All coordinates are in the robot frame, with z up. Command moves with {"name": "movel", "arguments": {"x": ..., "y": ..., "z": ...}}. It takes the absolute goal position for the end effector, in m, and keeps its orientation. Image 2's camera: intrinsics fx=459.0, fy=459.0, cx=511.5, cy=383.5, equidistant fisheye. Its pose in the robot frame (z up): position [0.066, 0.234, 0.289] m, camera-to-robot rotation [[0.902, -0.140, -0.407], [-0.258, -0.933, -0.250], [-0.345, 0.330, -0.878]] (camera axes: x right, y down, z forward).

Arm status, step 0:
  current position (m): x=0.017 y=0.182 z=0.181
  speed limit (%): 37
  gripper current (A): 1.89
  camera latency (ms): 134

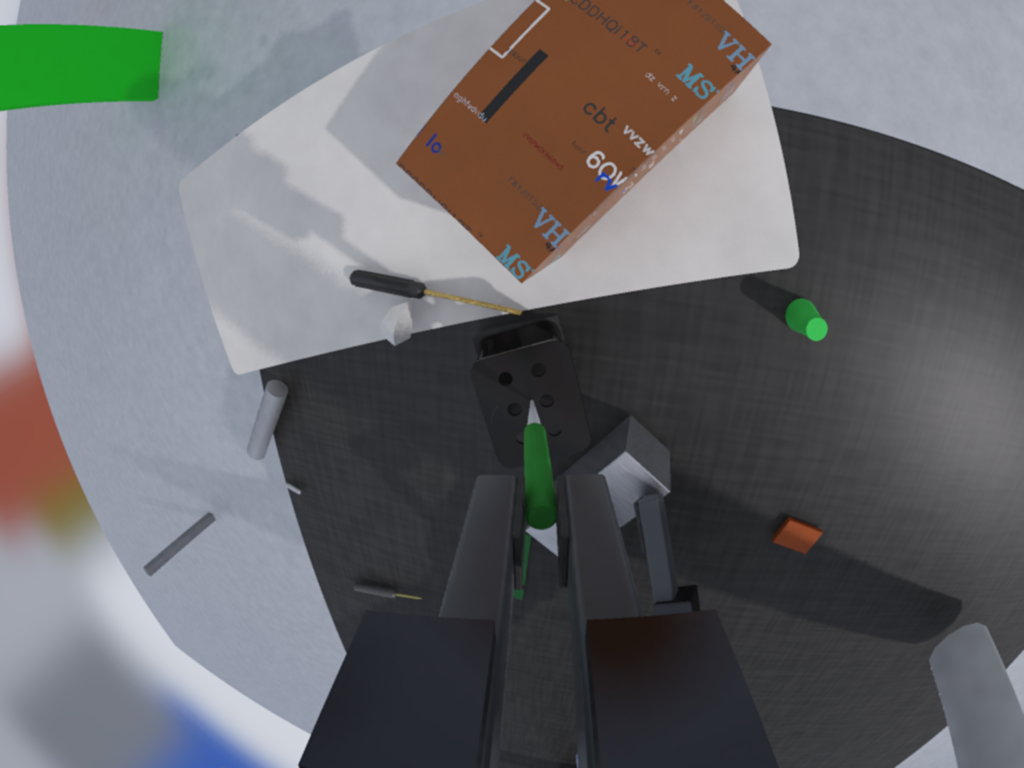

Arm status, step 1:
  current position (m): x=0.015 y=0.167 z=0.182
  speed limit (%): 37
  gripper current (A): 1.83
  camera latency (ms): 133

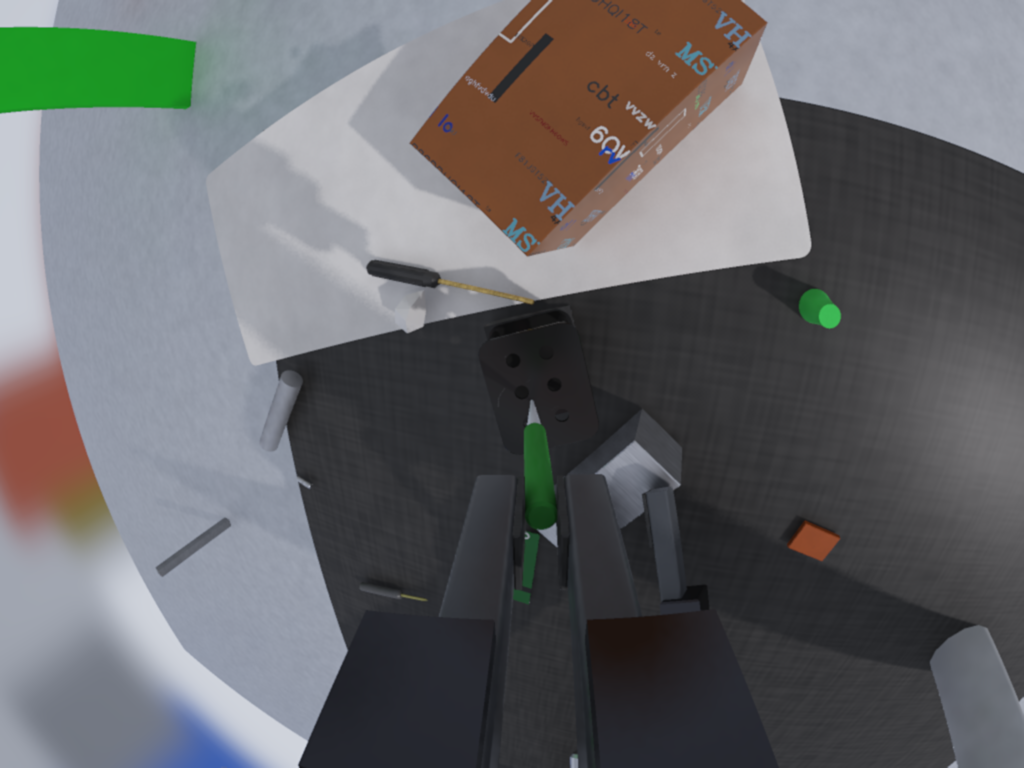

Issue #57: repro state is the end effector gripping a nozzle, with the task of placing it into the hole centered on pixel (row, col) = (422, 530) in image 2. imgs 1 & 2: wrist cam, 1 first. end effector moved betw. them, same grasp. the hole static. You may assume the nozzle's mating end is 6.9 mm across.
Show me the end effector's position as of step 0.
x=0.017 y=0.182 z=0.181
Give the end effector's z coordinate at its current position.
0.182 m
